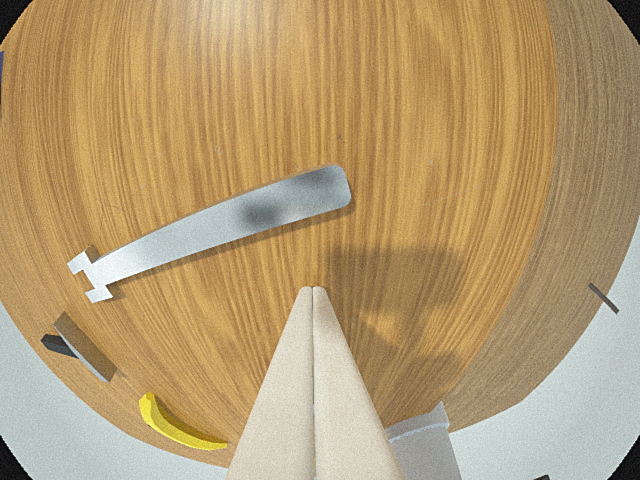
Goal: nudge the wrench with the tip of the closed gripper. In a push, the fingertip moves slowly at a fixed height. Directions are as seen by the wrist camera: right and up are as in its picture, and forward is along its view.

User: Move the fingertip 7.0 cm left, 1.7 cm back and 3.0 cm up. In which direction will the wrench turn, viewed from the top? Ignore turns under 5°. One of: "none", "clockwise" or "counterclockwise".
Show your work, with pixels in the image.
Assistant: The push goes from [312, 290] to [152, 223].
In the image, it goes mostly left.
The center of mass is at [144, 251].
The push's line passes above the center of mass.
Pushing left, above the center of mass, turns it counterclockwise.
Answer: counterclockwise
